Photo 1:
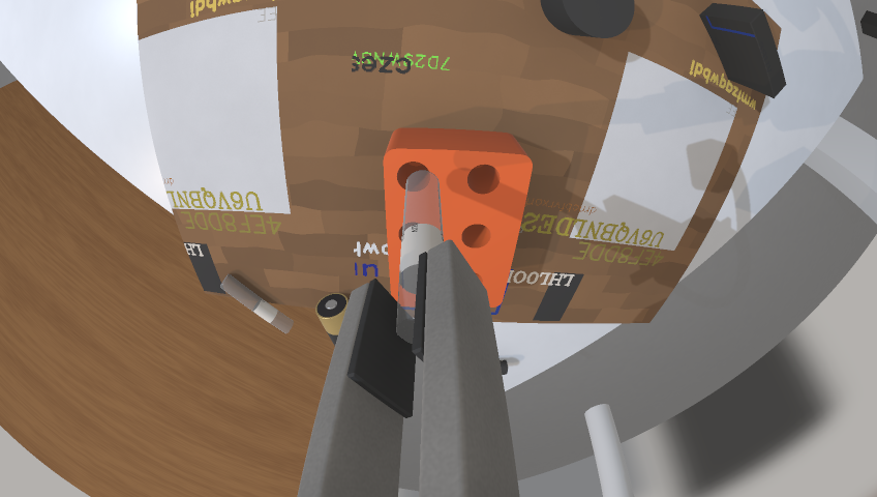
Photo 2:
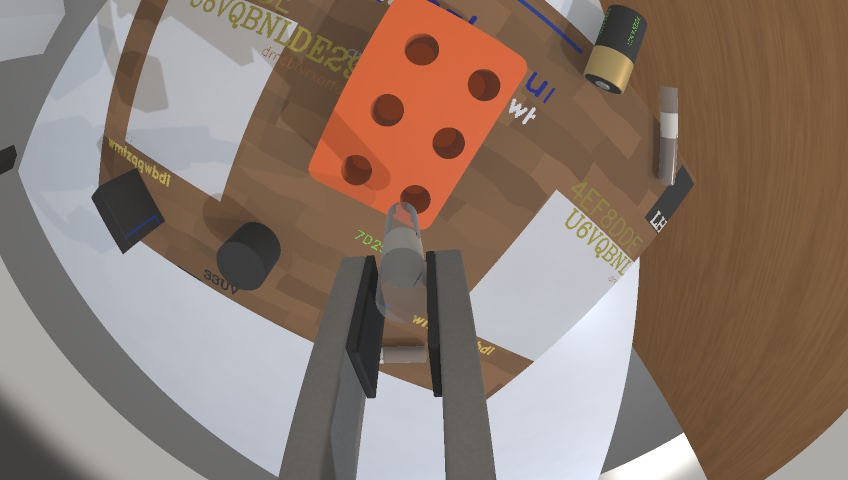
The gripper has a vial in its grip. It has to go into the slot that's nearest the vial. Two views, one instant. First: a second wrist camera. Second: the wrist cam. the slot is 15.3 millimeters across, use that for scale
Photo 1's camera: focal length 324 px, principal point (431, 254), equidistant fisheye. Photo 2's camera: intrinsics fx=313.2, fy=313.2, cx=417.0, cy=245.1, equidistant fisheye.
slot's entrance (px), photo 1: (413, 177)
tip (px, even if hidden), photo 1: (422, 183)
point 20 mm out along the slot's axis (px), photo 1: (411, 197)
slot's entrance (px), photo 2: (415, 199)
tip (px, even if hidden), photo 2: (402, 215)
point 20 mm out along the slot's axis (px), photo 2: (415, 215)
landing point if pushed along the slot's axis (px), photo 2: (403, 203)
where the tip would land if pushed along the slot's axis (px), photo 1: (423, 168)
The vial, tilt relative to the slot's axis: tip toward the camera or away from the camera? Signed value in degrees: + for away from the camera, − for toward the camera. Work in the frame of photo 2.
6
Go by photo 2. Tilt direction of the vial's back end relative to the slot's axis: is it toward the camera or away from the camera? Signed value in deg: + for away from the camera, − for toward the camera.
-6
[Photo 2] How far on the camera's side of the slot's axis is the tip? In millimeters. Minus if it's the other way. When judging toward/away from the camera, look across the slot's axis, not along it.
-2.0
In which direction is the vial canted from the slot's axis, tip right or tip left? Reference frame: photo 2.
left
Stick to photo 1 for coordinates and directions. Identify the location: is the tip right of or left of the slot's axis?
right
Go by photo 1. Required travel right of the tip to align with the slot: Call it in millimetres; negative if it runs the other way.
-4.2
